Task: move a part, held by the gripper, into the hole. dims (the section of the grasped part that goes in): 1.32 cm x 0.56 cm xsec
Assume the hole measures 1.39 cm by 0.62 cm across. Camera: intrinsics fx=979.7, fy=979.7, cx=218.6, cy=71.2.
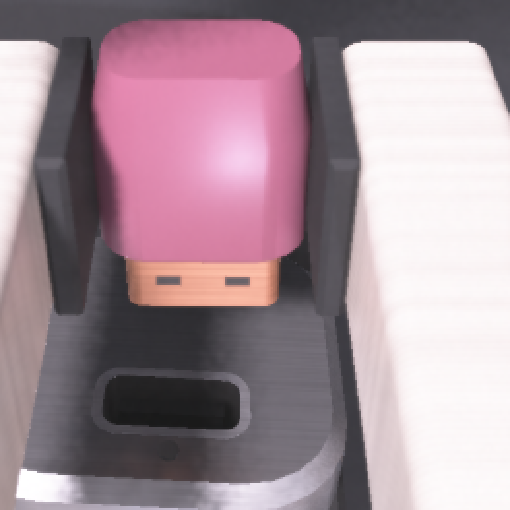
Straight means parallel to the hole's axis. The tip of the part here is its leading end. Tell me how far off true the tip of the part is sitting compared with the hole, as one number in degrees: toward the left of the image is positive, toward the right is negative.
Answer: -3°

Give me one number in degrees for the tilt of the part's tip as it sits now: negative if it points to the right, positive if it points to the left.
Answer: -3°

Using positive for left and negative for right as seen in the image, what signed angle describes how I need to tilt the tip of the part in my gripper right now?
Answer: 3°

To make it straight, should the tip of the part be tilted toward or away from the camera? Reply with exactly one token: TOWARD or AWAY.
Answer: TOWARD

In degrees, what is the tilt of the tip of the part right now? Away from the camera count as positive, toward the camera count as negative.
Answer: +5°

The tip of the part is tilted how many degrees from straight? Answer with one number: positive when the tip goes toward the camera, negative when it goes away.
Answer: -5°

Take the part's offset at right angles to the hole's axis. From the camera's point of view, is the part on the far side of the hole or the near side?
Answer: The near side

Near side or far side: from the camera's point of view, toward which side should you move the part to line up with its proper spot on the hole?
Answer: Far side

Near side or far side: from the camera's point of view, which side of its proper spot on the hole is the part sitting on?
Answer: Near side

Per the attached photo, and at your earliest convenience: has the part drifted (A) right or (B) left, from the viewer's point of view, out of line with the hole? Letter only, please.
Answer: A

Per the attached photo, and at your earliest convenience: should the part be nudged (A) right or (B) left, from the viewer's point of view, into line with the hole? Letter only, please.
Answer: B
